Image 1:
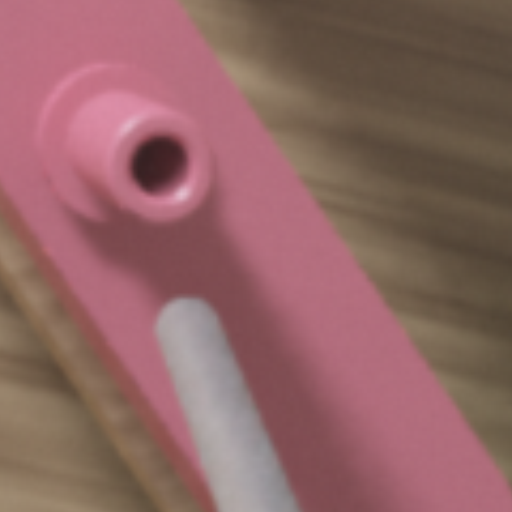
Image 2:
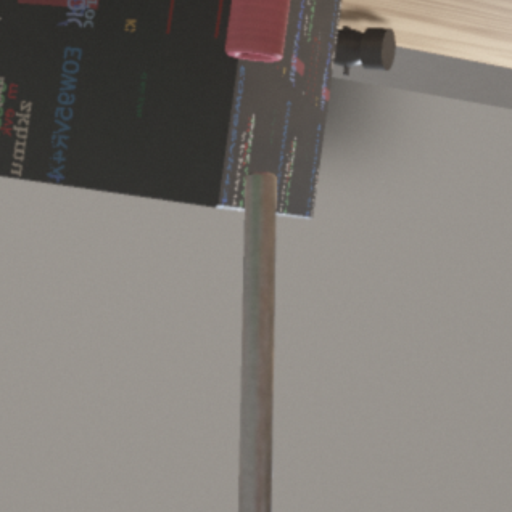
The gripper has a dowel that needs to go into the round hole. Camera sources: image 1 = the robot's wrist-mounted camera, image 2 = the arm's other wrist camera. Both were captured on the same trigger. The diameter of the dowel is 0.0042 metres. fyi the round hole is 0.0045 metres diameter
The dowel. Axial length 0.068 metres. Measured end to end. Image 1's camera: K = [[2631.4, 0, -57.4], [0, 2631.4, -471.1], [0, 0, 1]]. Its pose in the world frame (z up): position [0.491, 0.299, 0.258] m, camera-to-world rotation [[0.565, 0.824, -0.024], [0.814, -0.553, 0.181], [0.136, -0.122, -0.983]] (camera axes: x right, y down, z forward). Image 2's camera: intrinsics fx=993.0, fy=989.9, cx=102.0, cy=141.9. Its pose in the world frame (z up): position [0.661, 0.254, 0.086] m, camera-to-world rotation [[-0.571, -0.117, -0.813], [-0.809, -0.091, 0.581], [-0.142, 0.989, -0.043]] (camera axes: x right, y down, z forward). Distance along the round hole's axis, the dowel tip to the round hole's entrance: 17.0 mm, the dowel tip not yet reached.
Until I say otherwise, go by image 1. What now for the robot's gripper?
Swing the dowel's back end 5° right and 10° up in the image, pivoting on its tip. Move the dowel 0.22 cm right and 0.84 cm up in the image. Then guide it straight in.
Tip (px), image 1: (187, 327)
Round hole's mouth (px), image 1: (162, 167)
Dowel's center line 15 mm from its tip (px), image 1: (221, 414)
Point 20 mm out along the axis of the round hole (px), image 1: (228, 203)
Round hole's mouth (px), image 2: (253, 56)
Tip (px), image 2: (261, 174)
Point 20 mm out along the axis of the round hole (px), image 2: (234, 194)
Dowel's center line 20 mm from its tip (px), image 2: (258, 325)
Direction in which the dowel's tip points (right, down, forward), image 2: [0.05, -0.97, 0.22]
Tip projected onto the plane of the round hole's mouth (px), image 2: (278, 50)
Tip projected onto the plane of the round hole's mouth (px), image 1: (134, 286)
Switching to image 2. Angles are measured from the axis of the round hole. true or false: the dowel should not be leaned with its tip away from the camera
true
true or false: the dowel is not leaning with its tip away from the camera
false
